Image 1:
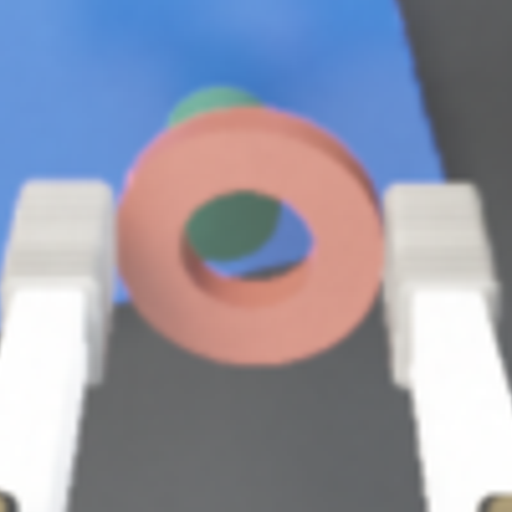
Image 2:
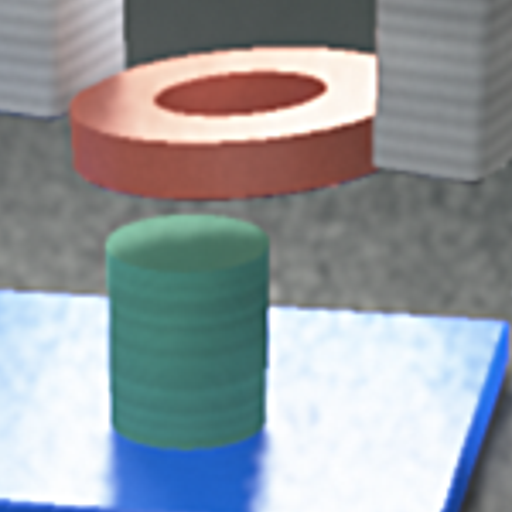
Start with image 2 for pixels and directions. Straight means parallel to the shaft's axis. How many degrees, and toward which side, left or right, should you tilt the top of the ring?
3 degrees, right

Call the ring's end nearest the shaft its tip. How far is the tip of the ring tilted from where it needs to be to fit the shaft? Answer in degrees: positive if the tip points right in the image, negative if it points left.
+3°

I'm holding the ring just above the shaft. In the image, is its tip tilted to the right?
Yes

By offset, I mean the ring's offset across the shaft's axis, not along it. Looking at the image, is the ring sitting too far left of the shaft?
No

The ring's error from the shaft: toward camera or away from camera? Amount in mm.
Away from camera, 1 mm.

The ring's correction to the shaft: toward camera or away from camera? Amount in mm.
Toward camera, 1 mm.

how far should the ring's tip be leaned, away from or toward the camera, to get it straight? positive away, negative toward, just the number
+3°
